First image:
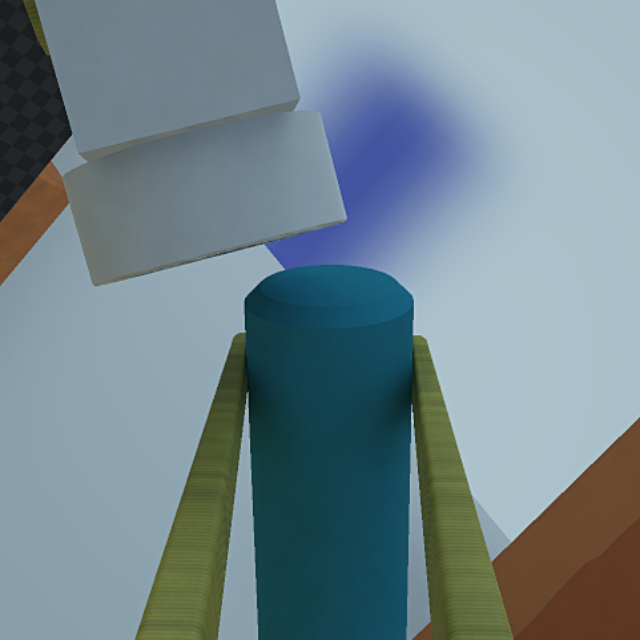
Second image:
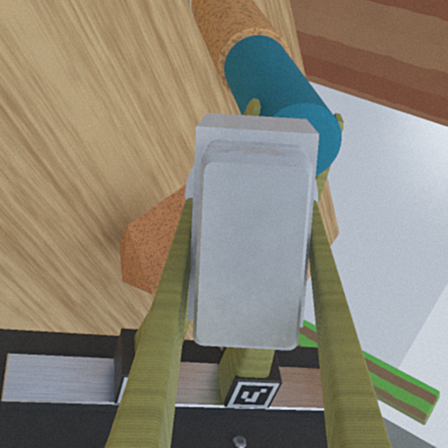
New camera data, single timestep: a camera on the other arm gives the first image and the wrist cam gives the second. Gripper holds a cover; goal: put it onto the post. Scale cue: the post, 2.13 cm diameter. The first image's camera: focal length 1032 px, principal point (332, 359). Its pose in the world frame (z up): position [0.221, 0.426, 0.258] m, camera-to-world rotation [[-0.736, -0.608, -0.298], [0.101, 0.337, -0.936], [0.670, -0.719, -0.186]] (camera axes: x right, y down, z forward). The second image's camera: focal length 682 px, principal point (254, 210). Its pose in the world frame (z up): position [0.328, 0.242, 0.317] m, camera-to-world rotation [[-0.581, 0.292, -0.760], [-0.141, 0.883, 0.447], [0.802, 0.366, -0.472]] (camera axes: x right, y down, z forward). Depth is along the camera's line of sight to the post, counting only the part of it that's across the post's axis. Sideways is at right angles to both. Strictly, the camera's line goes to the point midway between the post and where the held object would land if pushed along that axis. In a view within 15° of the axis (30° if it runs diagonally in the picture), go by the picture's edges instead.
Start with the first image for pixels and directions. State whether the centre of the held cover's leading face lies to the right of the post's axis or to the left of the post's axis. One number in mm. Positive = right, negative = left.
-12.6

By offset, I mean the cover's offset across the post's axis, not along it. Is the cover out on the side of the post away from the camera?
No

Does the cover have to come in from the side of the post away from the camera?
No

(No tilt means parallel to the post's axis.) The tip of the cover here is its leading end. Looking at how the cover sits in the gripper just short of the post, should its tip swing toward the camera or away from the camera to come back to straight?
Its tip should swing 16° away from the camera.

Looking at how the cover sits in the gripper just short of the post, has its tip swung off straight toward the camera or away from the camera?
Its tip has swung 16° toward the camera.

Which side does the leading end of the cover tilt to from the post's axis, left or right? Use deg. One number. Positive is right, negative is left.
13

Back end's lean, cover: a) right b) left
b
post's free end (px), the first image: (328, 284)
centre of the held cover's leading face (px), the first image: (221, 254)
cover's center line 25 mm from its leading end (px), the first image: (162, 34)
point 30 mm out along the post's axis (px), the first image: (326, 33)
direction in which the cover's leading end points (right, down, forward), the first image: [0.25, 0.96, 0.12]
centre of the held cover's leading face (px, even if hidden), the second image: (251, 187)
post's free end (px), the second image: (302, 146)
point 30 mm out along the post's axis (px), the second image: (337, 206)
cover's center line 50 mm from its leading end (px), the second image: (251, 243)
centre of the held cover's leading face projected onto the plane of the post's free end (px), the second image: (246, 174)
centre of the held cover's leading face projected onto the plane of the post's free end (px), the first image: (224, 311)
